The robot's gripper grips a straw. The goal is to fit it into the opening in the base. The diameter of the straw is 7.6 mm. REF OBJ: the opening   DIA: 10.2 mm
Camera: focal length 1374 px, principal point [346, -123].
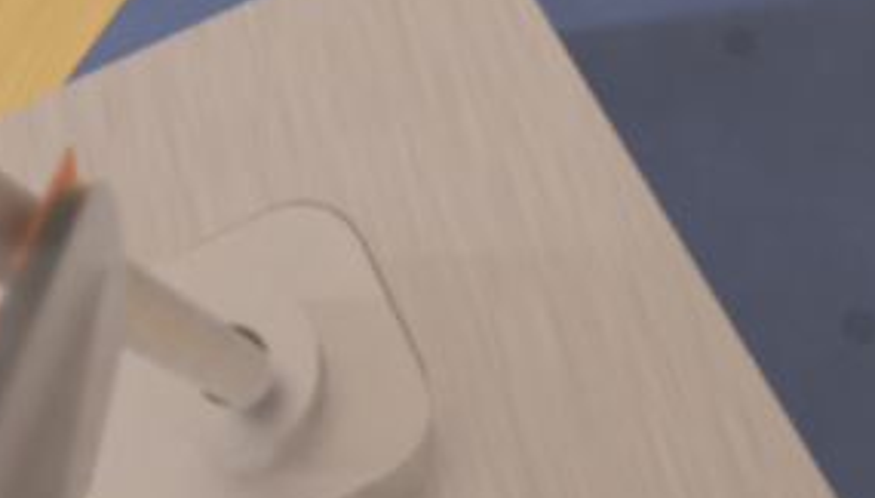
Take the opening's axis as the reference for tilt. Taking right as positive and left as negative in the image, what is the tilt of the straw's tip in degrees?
8°
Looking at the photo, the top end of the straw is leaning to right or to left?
left
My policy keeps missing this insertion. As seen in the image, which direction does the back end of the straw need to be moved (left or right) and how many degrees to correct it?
Right, 8 degrees
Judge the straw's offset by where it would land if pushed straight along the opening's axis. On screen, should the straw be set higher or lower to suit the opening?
higher
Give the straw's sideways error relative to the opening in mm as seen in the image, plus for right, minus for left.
+2.9 mm
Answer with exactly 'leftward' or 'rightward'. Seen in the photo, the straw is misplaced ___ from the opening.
rightward
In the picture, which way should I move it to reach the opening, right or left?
left
